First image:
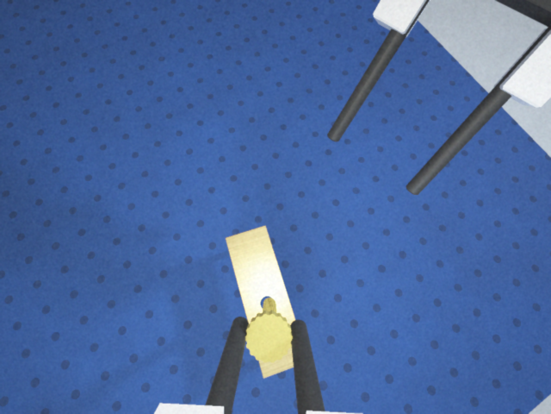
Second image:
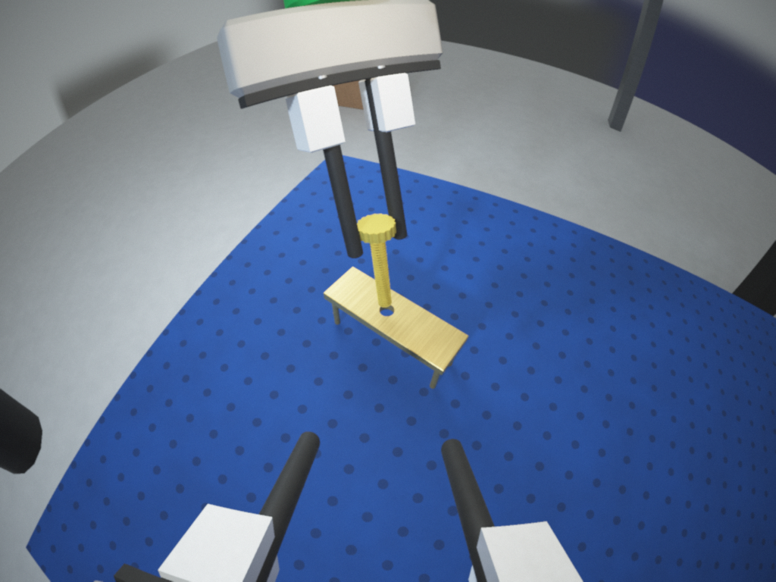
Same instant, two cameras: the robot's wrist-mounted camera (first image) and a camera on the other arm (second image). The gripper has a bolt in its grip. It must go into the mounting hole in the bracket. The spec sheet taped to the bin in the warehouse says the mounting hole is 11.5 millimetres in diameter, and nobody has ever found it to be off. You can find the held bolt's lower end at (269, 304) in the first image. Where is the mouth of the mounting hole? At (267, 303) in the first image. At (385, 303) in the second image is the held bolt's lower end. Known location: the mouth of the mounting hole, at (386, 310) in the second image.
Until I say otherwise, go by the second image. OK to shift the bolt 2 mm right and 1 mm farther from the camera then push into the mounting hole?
Not yet. Swing the bolt's rear end 6° right and 9° closer to the camera, pivoting on its tip. Then make that move, and slide it straight in.
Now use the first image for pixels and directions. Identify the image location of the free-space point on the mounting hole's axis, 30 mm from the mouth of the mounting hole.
(266, 305)
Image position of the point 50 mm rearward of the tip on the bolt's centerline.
(269, 327)
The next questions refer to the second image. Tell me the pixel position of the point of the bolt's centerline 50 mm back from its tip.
(378, 245)
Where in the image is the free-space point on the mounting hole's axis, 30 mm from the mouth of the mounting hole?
(388, 284)
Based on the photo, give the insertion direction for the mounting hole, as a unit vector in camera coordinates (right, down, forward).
[-0.03, 0.62, 0.78]
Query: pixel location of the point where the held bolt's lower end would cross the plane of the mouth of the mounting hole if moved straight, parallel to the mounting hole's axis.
(384, 311)
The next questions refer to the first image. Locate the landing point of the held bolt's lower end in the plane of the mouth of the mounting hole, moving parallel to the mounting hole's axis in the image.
(269, 303)
